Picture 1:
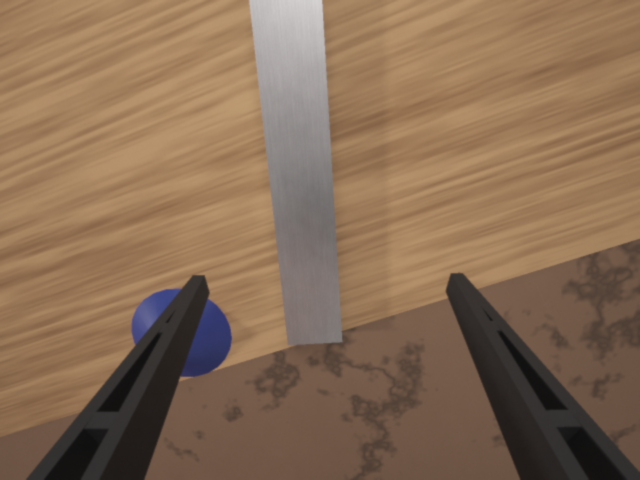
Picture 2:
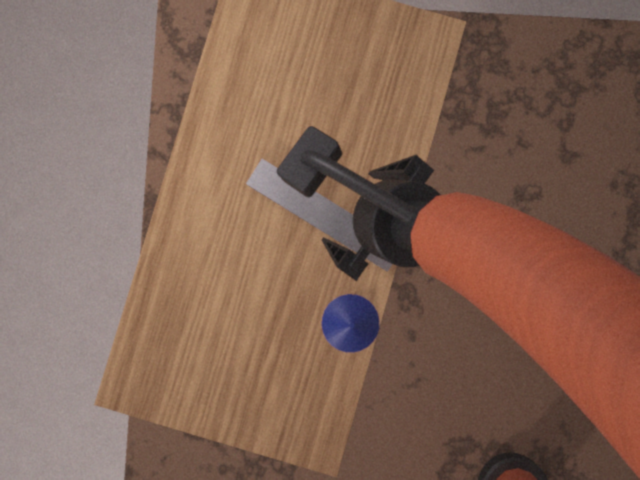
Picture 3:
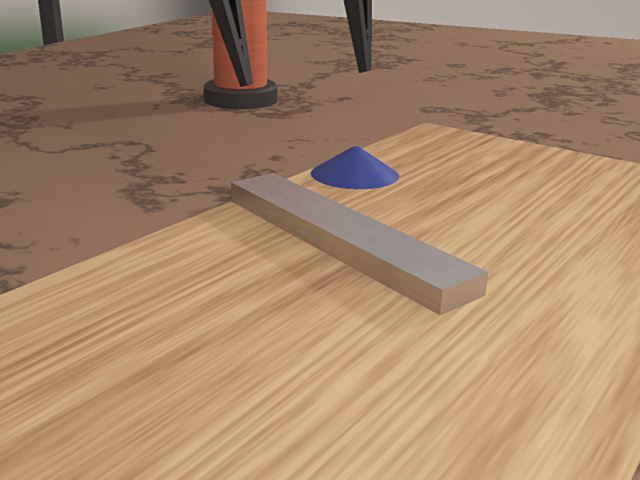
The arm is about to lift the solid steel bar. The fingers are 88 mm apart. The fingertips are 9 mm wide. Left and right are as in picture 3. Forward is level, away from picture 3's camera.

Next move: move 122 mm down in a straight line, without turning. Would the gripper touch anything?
Yes
